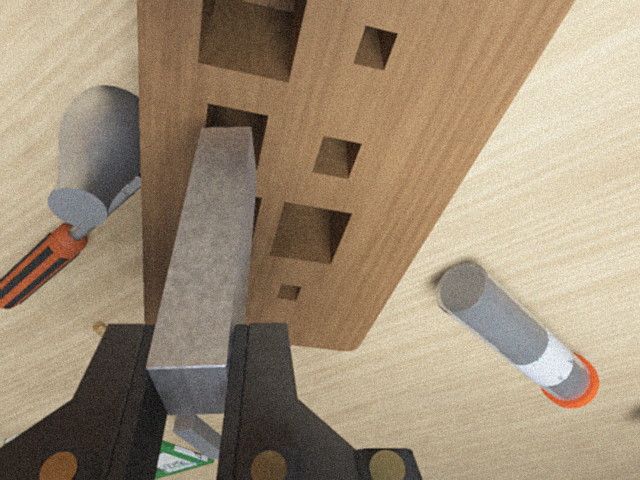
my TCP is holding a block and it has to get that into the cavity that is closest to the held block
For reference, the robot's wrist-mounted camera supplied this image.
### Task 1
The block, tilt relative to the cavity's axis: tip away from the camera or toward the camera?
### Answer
away

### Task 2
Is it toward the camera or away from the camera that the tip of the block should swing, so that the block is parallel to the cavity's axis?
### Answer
toward

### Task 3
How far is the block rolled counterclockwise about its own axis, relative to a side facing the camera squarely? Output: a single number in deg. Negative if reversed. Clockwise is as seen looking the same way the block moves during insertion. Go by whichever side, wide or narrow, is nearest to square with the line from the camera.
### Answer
14

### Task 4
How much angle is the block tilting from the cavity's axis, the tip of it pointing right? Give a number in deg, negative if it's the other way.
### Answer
-1

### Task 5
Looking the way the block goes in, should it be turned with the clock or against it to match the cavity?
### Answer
With it

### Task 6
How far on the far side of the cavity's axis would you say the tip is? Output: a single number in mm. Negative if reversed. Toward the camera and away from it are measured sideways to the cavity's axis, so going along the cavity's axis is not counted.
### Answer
-2.4

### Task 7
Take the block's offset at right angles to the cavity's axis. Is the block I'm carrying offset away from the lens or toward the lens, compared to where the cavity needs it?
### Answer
It's offset toward the lens.
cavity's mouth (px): (234, 138)
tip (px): (230, 153)
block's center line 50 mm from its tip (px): (206, 318)
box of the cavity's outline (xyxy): [202, 103, 268, 170]
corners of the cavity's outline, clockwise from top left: (207, 103), (268, 115), (257, 170), (202, 160)
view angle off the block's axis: 36°
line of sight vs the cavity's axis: 39°
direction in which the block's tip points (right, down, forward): [-0.04, -0.71, 0.71]

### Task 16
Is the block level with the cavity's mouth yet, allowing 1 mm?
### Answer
no
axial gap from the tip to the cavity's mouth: 8.9 mm
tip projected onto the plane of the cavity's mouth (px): (234, 131)
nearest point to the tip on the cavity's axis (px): (230, 160)
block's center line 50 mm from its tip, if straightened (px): (200, 329)
